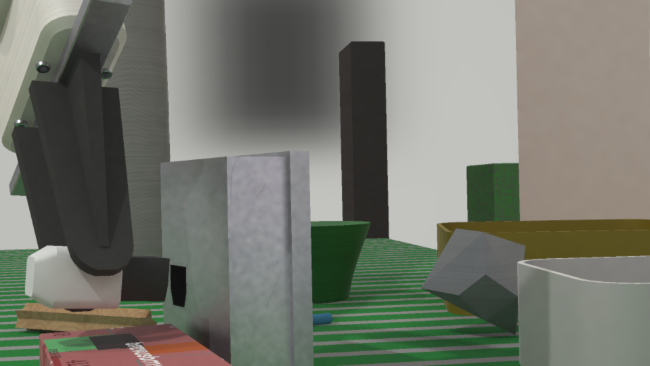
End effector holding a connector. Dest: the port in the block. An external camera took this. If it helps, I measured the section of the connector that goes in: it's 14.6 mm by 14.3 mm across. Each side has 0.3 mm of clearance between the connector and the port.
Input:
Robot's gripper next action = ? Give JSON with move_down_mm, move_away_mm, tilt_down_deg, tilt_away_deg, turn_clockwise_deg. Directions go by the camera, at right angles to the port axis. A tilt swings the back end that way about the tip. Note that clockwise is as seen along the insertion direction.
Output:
{"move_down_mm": 3.1, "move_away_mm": 25.1, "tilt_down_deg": 5, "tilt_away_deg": -1, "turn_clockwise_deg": 0}

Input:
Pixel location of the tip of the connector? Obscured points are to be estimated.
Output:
(161, 278)

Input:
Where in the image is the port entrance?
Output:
(178, 285)

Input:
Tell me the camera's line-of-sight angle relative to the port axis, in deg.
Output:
67°

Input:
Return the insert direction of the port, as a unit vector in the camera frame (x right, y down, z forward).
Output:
[0.84, -0.01, 0.54]

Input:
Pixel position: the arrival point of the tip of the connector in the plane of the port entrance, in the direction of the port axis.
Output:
(206, 275)
